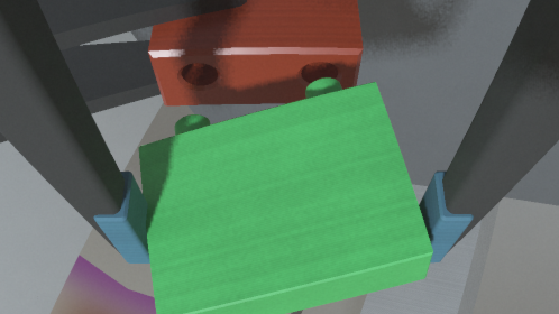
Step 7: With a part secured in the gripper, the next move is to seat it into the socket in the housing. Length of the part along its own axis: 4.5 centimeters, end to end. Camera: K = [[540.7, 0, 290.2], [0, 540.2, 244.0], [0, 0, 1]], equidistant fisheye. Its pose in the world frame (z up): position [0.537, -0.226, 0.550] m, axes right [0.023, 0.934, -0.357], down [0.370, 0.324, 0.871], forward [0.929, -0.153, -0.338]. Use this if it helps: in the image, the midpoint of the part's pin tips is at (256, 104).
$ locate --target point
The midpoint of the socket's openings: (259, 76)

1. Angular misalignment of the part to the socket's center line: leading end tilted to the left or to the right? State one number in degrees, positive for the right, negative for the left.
-11
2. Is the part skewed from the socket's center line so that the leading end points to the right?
No
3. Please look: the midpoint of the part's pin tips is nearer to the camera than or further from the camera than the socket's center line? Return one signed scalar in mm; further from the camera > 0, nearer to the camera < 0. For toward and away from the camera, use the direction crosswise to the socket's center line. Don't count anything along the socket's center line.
-8.2
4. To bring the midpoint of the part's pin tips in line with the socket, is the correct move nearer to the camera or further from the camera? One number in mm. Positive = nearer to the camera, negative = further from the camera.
-8.2
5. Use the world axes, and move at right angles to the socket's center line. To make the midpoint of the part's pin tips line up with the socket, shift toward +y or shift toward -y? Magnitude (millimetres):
-y, 0.3 mm
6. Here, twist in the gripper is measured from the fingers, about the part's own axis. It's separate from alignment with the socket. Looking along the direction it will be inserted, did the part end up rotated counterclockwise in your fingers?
Yes
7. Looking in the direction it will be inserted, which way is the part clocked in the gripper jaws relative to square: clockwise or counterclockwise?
Counterclockwise
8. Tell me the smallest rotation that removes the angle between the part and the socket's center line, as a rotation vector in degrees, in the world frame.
[11, -1, 0]
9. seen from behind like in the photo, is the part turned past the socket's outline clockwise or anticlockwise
anticlockwise
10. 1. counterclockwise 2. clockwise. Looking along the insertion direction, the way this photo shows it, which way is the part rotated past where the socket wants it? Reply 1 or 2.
1
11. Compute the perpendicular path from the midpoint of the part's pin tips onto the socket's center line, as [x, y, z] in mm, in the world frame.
[8.2, -0.3, 0.1]
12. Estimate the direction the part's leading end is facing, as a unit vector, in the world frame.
[-0.01, -0.54, -0.84]
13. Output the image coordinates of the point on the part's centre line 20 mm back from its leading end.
(273, 182)
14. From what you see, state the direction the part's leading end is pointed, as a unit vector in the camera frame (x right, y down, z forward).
[-0.20, -0.91, 0.35]
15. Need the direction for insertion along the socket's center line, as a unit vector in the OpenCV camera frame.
[-0.01, -0.93, 0.37]
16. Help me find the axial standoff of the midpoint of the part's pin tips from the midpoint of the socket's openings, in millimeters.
15.2 mm
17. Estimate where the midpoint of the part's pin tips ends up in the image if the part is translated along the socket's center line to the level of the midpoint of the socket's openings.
(258, 54)
